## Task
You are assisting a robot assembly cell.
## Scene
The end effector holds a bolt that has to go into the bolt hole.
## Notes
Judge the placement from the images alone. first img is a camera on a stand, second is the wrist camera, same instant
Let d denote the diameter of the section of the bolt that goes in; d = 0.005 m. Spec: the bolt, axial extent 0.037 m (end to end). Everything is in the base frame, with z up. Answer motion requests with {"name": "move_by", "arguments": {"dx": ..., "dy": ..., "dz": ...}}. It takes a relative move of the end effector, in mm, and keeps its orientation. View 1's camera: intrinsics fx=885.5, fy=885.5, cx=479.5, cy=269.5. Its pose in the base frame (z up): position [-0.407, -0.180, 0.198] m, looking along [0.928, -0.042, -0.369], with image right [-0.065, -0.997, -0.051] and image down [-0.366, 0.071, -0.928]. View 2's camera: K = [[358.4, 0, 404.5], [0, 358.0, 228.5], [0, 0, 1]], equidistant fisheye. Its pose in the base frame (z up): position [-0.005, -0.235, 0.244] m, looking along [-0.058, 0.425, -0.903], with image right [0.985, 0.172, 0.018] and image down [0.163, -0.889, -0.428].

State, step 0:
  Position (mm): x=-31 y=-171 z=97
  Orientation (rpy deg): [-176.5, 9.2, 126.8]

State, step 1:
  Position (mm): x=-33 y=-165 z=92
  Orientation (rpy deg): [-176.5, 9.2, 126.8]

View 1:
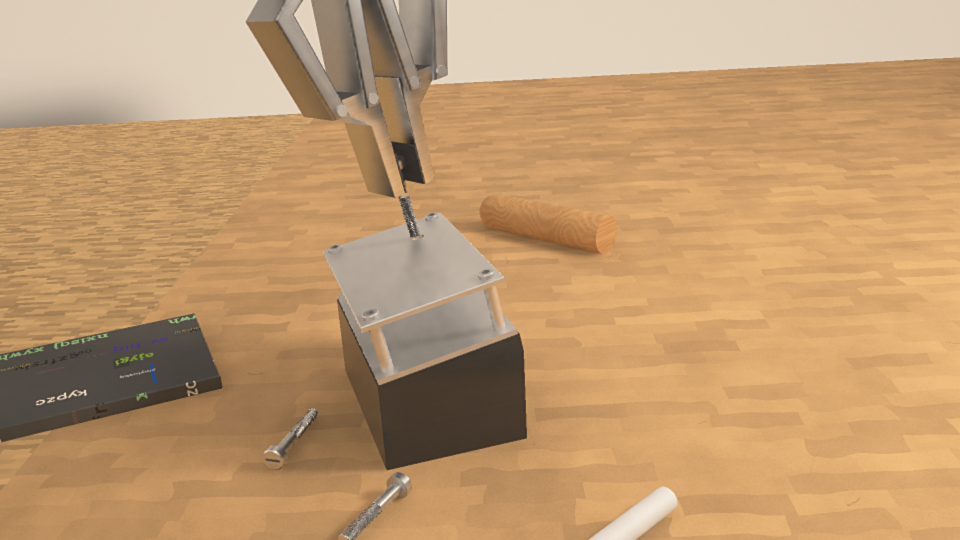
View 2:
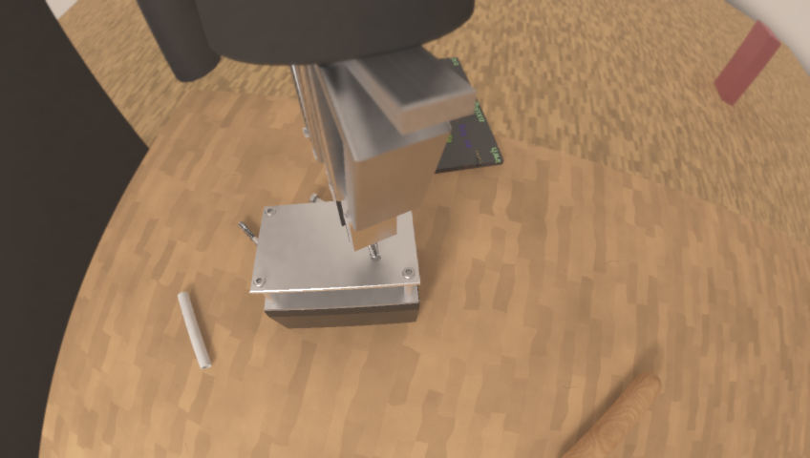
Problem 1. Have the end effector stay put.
{"name": "move_by", "arguments": {"dx": 0, "dy": 0, "dz": 0}}
